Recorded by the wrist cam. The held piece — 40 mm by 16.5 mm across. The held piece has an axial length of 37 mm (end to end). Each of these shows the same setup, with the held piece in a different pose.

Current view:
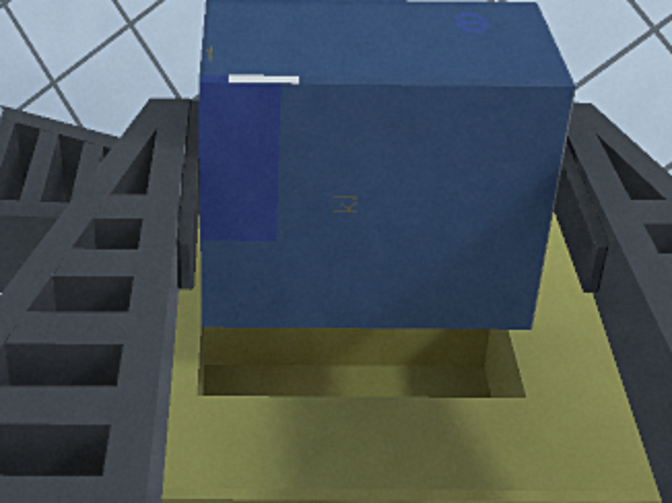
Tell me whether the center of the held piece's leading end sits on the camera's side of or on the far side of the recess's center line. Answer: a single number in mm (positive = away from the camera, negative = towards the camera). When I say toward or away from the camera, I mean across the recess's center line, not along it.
0.0

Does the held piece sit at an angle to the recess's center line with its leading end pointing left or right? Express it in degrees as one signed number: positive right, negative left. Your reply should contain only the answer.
0

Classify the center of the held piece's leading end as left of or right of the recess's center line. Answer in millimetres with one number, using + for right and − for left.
0.0
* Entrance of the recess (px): x=355, y=337

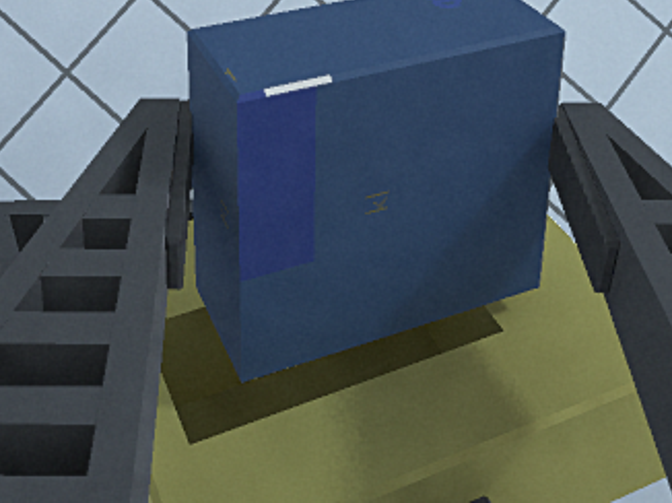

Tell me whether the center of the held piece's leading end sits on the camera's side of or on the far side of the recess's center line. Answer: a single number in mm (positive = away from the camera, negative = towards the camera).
3.8

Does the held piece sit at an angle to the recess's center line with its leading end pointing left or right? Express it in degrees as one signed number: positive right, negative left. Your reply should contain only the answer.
1

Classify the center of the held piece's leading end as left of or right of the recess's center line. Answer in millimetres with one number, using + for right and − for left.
5.2
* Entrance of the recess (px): x=323, y=328

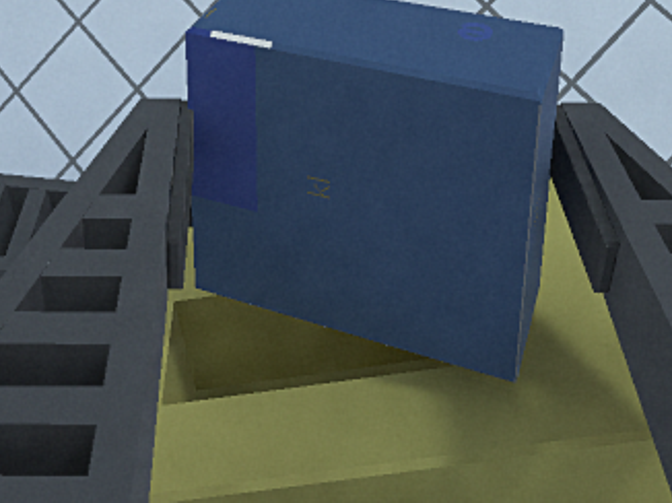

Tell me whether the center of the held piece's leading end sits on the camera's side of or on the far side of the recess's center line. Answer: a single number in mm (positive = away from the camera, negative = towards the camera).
-1.3

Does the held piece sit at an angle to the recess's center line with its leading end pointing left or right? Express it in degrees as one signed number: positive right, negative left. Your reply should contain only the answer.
-9

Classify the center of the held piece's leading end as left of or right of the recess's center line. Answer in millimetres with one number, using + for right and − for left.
6.1
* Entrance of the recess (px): x=324, y=328

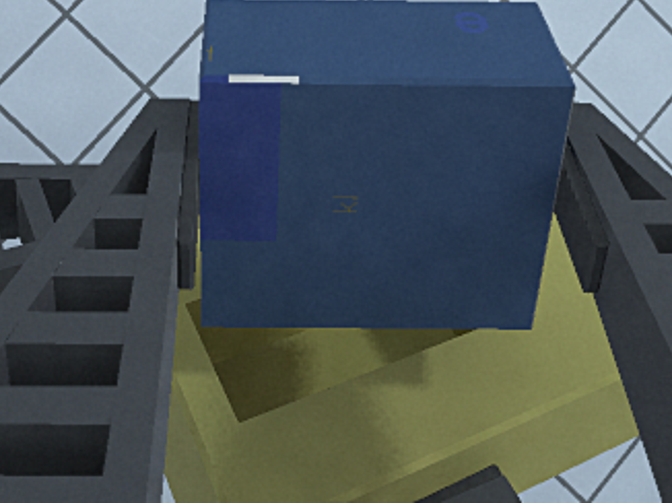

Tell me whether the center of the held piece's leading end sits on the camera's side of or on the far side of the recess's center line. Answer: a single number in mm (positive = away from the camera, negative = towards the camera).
-2.3

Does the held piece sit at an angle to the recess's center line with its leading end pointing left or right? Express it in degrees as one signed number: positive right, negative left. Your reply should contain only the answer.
6
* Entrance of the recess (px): x=351, y=309

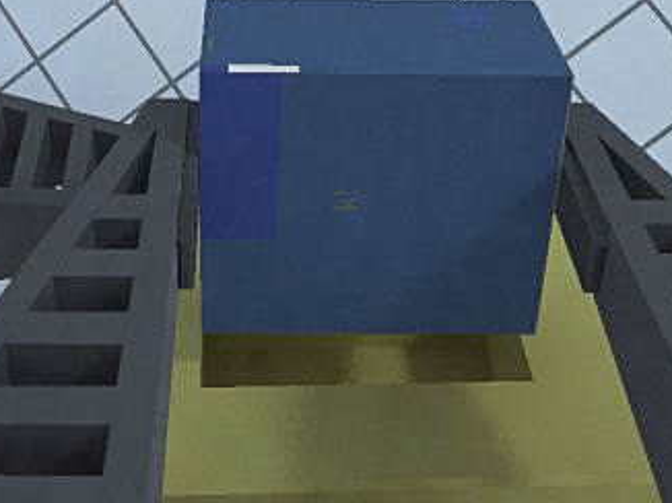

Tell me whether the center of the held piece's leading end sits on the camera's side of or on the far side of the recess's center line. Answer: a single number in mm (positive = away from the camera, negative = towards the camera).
-0.5

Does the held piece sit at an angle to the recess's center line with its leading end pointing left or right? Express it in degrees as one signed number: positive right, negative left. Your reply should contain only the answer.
1

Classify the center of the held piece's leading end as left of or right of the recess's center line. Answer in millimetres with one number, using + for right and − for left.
-0.1
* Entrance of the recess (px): x=359, y=323

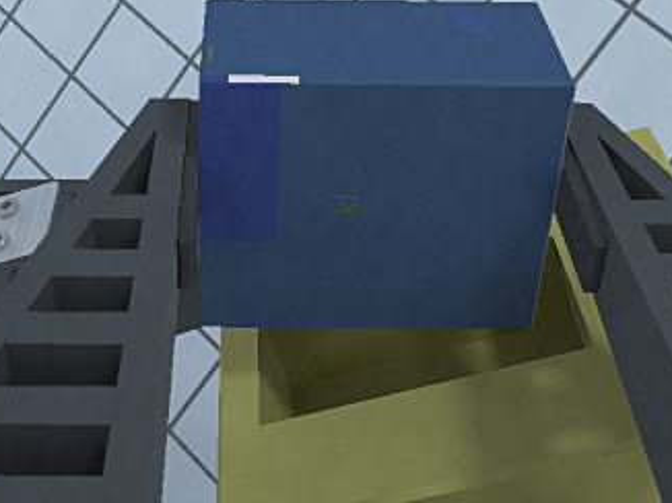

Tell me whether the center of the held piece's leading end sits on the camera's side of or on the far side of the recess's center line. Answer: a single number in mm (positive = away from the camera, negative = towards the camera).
4.2

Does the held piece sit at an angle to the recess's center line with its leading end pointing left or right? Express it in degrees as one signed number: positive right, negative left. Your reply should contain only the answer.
-18

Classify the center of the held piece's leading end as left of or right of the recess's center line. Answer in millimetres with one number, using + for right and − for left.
-4.1
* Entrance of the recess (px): x=412, y=326

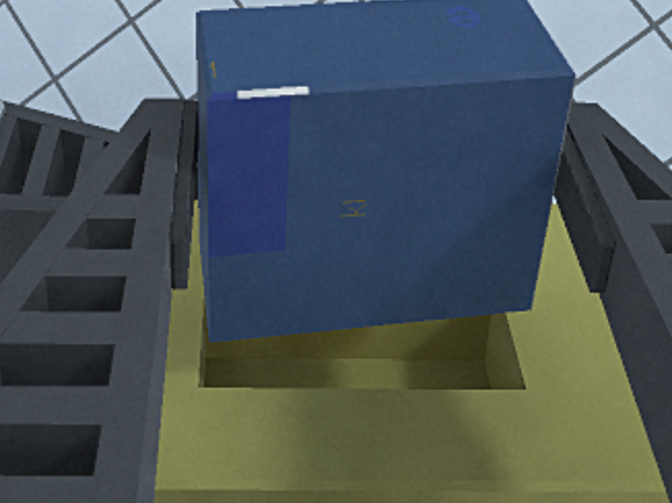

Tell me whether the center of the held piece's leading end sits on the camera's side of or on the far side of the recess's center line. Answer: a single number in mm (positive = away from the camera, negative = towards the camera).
-0.4

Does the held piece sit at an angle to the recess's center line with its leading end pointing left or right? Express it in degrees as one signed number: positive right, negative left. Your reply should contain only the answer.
0

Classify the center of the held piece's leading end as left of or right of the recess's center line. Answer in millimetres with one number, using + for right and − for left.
-0.2
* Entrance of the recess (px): x=356, y=330

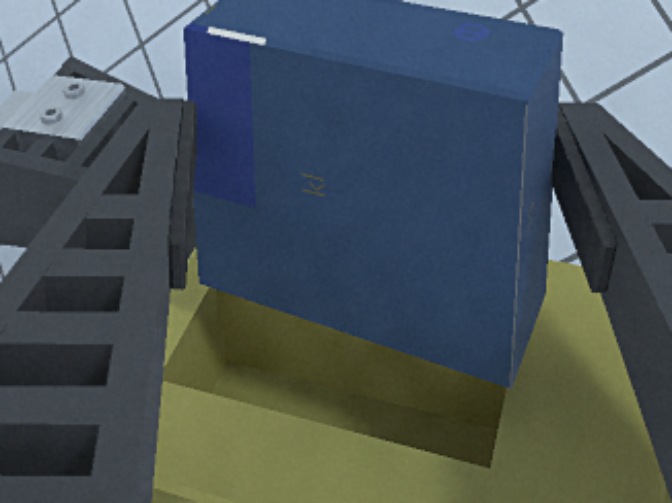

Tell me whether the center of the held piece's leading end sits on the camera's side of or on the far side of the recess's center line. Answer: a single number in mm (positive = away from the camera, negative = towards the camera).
4.0

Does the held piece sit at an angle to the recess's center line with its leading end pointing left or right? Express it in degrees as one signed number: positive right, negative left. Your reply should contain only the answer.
-4

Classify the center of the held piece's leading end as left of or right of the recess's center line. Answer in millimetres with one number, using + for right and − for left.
4.9
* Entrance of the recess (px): x=336, y=361
